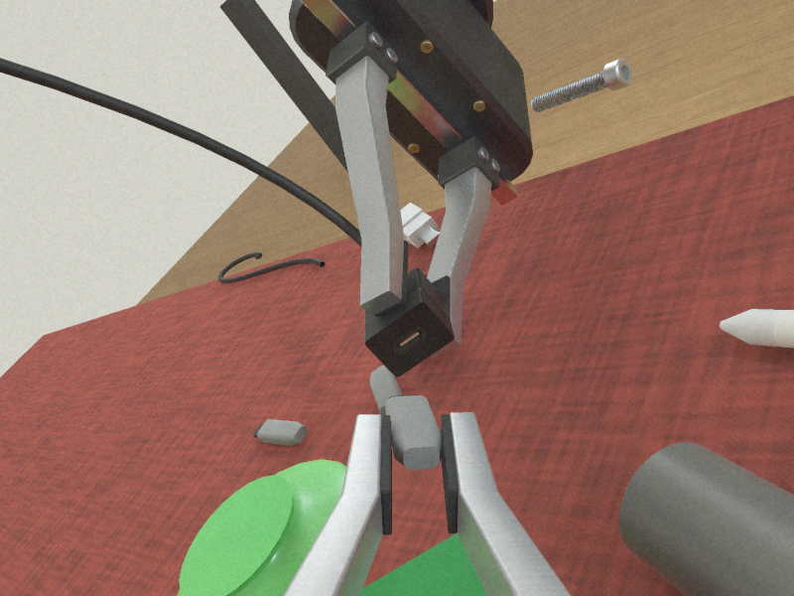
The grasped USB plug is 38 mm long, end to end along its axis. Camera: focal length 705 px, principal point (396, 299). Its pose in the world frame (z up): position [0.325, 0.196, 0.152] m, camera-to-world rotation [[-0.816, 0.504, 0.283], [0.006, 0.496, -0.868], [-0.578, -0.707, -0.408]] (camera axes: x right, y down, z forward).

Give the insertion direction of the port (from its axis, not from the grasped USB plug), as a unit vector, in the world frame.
[0.06, -1.00, -0.01]
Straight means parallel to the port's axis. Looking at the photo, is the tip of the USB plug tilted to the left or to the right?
To the left.
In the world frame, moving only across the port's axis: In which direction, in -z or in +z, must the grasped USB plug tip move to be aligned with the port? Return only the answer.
+z
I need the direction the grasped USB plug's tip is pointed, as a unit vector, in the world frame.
[0.26, -0.94, -0.22]
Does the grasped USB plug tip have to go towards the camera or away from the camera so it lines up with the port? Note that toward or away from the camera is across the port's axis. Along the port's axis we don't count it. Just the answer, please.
towards
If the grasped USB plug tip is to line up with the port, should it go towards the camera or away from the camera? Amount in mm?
towards, 4.0 mm
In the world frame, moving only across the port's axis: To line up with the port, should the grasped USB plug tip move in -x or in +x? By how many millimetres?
-x, 4.8 mm
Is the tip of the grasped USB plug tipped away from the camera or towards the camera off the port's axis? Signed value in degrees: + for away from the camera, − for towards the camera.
+16
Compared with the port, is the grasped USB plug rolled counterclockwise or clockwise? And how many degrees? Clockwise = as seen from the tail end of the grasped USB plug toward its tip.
clockwise, 37°
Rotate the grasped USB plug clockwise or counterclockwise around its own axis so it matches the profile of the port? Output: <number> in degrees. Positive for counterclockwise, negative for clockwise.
+37
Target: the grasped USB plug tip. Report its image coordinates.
(404, 399)
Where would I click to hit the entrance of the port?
(409, 340)
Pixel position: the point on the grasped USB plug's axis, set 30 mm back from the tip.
(417, 442)
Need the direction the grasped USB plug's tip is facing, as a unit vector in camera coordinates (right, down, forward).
[-0.09, -0.18, 0.98]
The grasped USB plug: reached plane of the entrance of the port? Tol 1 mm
no
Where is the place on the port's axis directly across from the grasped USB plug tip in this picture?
(415, 385)
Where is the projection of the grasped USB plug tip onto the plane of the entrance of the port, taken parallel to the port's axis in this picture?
(399, 353)
